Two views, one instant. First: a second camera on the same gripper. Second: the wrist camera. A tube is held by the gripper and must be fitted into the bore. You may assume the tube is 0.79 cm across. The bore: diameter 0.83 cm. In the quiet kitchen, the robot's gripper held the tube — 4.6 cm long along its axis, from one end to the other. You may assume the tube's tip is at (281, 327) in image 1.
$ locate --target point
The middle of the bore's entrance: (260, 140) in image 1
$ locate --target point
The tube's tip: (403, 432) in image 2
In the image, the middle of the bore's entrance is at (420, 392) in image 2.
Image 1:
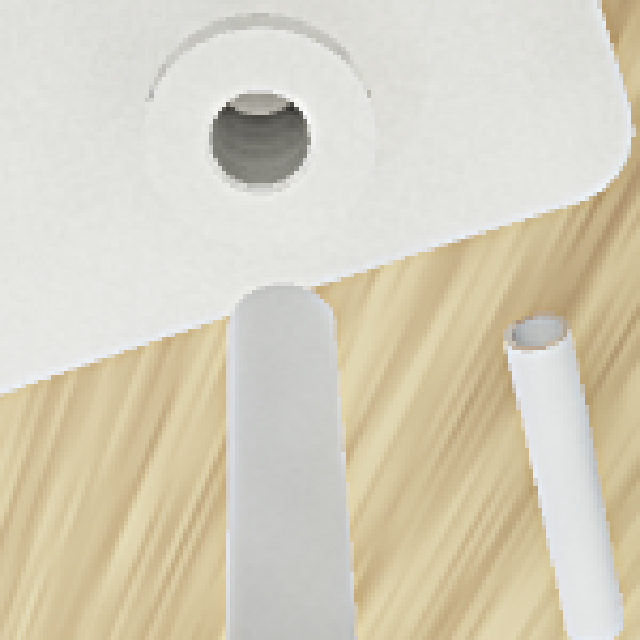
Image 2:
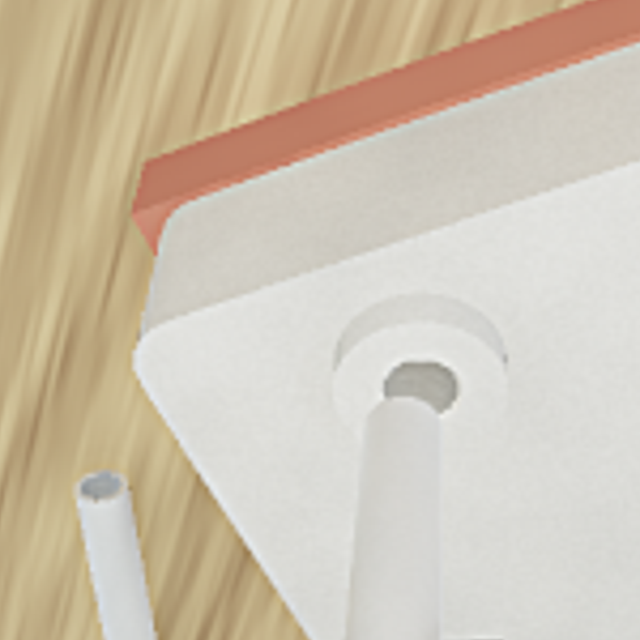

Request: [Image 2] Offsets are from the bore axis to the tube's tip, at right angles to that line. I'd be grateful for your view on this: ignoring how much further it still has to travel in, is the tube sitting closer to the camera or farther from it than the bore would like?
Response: closer
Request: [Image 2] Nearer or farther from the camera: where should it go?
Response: farther
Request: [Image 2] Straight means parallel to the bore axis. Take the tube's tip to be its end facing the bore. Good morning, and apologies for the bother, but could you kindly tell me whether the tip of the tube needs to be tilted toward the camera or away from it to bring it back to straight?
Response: Toward
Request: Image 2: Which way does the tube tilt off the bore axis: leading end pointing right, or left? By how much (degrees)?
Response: 1° right
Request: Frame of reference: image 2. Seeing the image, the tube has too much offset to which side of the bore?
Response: The left
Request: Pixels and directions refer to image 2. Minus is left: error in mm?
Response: -1.8 mm
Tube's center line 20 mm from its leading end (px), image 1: (288, 507)
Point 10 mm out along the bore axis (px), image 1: (261, 179)
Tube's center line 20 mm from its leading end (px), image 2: (398, 543)
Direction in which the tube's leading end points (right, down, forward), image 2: [0.02, -0.43, 0.90]
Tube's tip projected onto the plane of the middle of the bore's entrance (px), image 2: (403, 325)
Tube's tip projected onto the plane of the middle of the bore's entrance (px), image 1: (278, 244)
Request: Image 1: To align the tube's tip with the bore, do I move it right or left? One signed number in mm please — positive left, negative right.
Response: 1.2
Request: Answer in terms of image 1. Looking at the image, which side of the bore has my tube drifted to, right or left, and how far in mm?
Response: Right, 1.2 mm
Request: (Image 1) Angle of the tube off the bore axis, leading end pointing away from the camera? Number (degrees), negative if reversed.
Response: -12
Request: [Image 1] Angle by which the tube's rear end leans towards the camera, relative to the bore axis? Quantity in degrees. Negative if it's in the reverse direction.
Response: -12
